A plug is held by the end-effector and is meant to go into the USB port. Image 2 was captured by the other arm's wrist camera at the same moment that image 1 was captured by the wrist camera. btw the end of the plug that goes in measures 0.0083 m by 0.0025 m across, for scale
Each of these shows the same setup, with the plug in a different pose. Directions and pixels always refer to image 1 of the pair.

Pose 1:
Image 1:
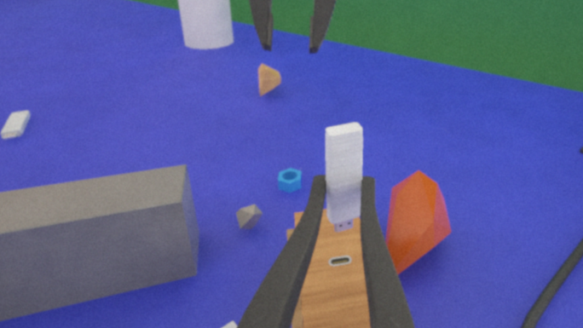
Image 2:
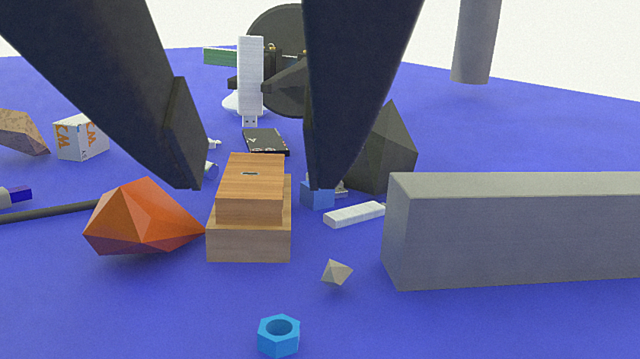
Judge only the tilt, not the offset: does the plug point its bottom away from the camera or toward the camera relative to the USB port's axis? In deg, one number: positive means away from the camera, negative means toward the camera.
+1
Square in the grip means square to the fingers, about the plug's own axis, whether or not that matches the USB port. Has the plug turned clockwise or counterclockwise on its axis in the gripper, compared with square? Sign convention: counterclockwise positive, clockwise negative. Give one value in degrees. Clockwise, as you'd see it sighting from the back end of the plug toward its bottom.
+25

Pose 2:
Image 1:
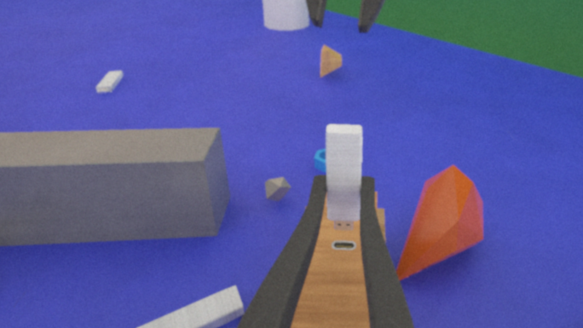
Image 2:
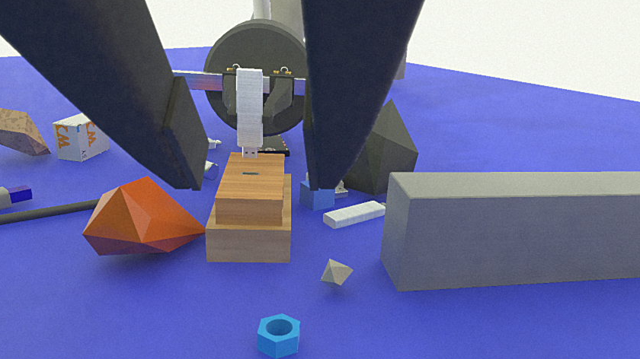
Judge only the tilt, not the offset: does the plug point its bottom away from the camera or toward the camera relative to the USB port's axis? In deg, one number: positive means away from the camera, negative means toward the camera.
0
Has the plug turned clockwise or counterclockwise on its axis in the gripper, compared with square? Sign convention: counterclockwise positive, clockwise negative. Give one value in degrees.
0

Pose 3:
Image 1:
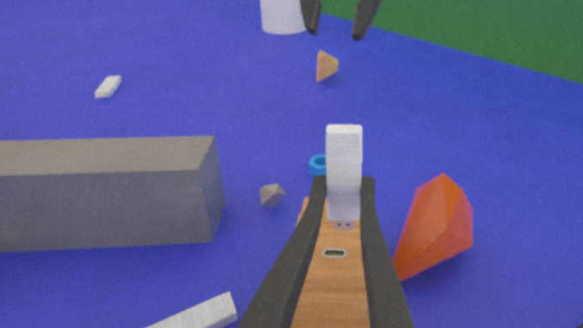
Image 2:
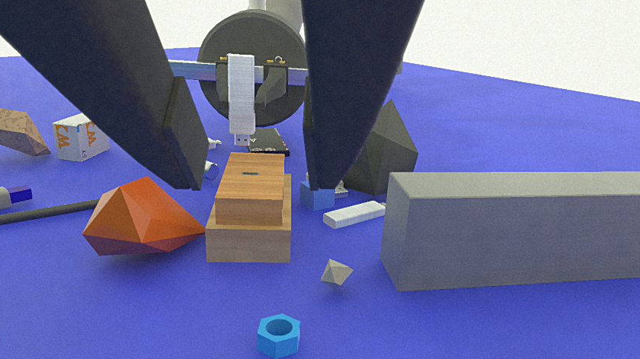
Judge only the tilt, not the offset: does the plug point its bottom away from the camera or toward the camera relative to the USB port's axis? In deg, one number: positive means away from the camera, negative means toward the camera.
0
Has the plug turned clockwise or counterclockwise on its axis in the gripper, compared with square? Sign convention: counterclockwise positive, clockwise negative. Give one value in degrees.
+1

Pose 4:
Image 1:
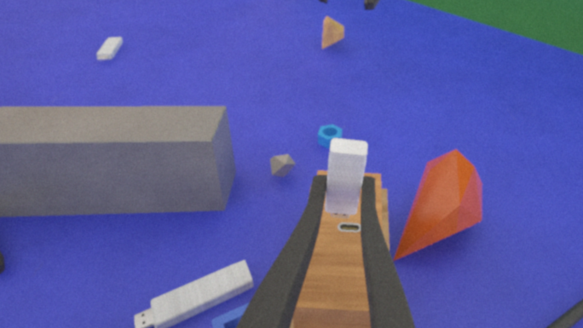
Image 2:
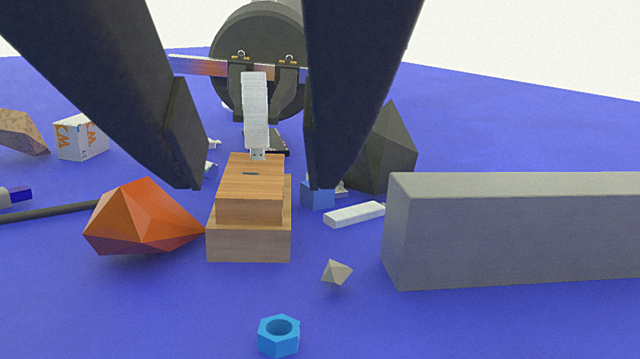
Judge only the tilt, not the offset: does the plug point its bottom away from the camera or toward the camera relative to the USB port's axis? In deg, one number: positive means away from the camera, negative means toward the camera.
+13
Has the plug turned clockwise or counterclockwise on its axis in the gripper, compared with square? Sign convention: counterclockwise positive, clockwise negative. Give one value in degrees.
-1

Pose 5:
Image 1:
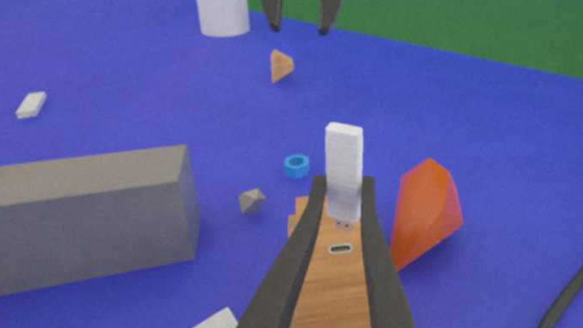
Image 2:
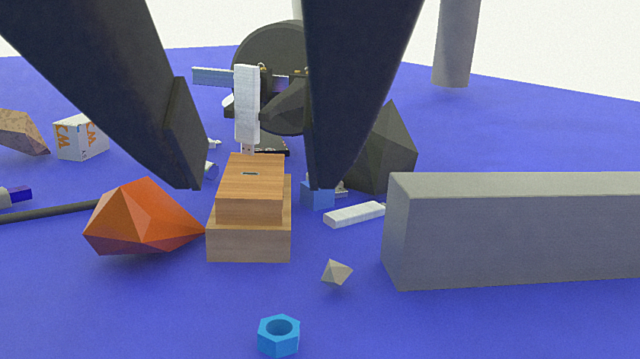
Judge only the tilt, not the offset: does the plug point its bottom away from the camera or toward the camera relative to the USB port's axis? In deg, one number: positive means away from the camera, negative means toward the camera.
0
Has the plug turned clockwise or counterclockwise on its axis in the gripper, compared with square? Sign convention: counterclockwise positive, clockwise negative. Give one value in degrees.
-18
